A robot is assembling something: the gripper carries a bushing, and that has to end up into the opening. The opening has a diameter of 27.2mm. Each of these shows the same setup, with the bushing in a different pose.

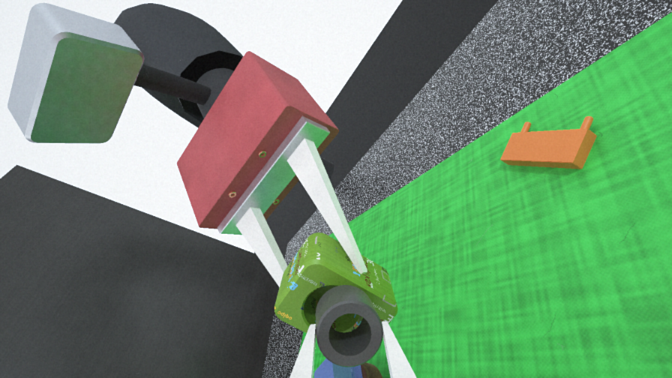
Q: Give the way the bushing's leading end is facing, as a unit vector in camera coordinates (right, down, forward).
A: [-0.07, -0.02, 1.00]

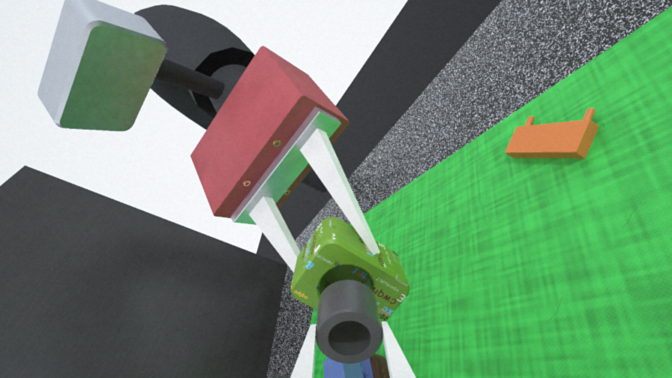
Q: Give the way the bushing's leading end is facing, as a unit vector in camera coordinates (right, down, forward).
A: [0.00, -0.30, 0.95]

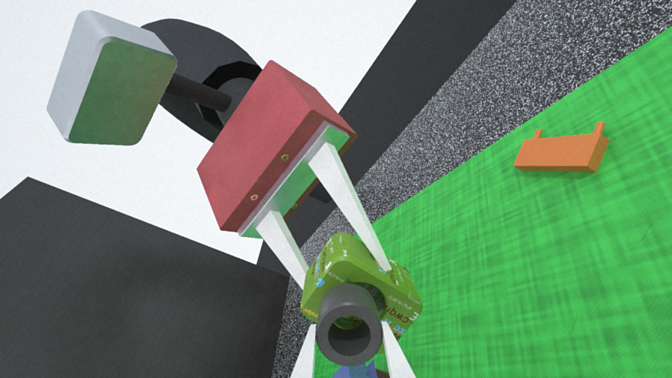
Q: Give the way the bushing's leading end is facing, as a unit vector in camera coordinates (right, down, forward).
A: [0.00, -0.09, 1.00]

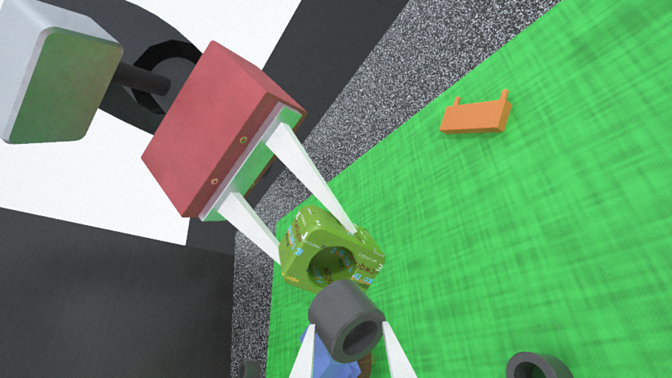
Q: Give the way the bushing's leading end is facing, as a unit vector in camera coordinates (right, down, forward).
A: [-0.50, -0.38, 0.78]

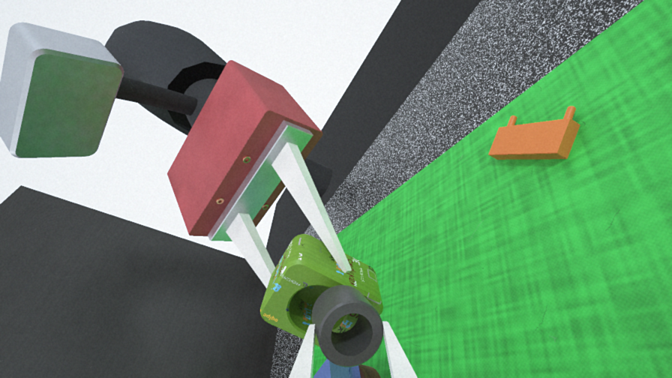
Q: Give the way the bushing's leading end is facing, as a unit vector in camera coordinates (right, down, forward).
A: [-0.20, -0.02, 0.98]

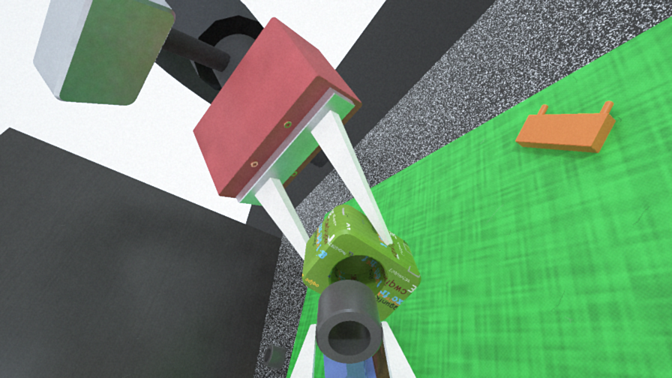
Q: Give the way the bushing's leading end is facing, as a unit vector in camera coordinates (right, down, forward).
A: [0.00, -0.30, 0.95]

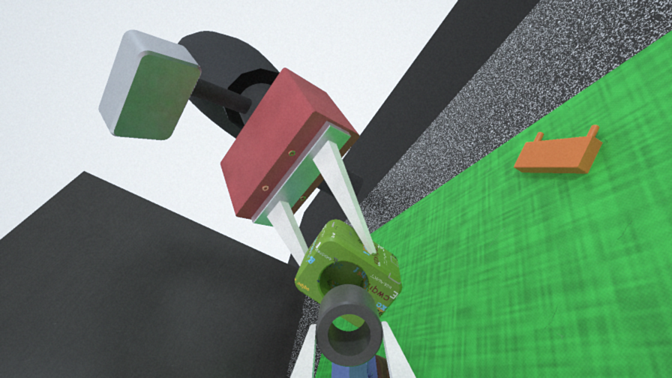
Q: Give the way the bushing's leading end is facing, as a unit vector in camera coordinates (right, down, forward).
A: [0.02, -0.05, 1.00]

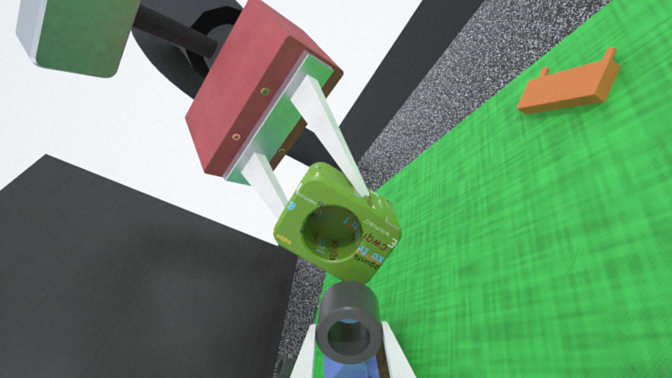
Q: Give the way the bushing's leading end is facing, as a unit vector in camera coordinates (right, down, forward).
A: [0.06, -0.25, 0.97]
